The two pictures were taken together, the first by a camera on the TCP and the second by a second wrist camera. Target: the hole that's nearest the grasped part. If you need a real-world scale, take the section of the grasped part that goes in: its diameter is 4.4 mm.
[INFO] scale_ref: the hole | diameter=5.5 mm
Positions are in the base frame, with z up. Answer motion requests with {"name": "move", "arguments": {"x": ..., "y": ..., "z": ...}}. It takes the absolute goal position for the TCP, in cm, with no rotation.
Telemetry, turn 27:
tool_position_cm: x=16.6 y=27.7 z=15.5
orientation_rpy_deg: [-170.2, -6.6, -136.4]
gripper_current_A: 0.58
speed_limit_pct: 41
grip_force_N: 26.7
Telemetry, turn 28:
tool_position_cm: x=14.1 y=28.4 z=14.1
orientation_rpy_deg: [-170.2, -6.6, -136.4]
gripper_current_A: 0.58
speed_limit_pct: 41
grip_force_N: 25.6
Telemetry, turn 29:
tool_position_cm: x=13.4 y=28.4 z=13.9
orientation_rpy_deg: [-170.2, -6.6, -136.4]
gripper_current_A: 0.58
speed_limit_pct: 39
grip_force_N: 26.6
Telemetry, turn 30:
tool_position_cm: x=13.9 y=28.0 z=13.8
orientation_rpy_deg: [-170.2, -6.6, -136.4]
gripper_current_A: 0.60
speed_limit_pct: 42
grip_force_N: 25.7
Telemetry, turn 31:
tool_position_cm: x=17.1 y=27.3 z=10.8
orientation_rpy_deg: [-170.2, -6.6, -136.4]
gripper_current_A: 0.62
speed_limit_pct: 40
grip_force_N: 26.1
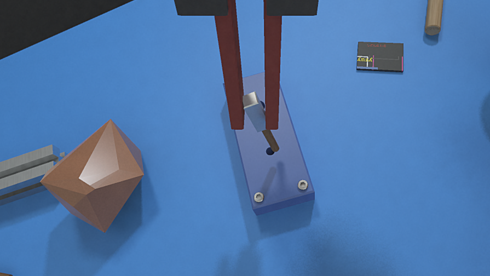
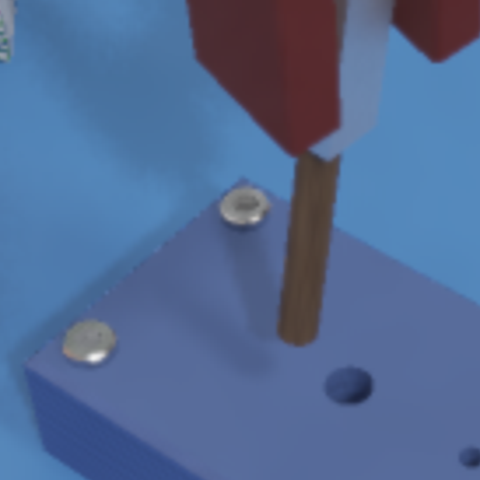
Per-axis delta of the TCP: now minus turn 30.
x=3.2 y=-0.7 z=-3.0
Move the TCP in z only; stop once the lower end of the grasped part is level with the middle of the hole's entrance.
{"name": "move", "arguments": {"x": 17.1, "y": 27.3, "z": 9.8}}
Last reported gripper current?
0.62 A
